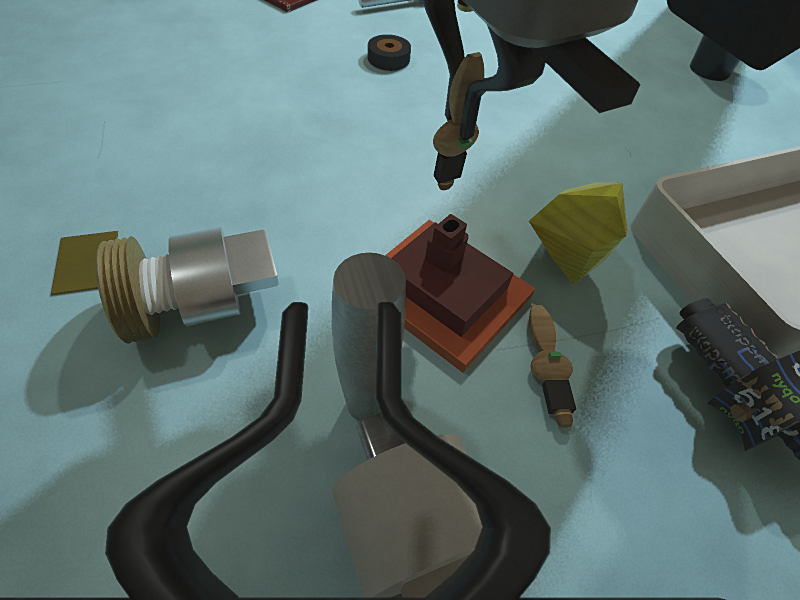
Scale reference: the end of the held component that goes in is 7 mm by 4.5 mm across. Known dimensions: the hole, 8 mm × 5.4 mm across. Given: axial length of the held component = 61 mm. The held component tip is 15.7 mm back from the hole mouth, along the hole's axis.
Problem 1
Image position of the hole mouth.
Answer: [450, 225]
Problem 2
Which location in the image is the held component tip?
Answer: [444, 187]
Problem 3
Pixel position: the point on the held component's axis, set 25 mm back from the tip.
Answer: [454, 141]
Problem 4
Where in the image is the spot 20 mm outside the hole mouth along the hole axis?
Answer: [458, 191]
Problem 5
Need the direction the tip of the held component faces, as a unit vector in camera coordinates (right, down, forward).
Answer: [-0.08, 0.51, 0.86]
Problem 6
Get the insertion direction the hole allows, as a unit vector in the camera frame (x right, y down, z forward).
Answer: [-0.07, 0.59, 0.81]
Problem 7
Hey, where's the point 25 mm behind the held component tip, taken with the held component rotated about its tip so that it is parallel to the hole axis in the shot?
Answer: [453, 137]
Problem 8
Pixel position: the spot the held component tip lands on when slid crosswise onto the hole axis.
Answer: [456, 199]
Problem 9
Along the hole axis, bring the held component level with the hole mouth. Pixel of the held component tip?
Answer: [439, 214]
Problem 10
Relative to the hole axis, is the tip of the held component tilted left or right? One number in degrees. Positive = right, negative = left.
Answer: -2
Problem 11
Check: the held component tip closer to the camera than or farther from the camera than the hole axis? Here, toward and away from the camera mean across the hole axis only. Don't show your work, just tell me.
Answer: farther
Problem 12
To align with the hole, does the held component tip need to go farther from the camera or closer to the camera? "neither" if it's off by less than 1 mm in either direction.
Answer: closer
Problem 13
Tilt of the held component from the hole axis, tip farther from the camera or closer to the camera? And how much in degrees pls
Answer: 5° farther
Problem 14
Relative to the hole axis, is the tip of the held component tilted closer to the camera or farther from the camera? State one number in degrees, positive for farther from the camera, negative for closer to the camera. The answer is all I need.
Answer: 5
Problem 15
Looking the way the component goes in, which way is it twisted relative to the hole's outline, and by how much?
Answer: Clockwise, 24°
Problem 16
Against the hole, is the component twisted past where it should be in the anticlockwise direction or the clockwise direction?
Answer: clockwise
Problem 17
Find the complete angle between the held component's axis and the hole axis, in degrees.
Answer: 5
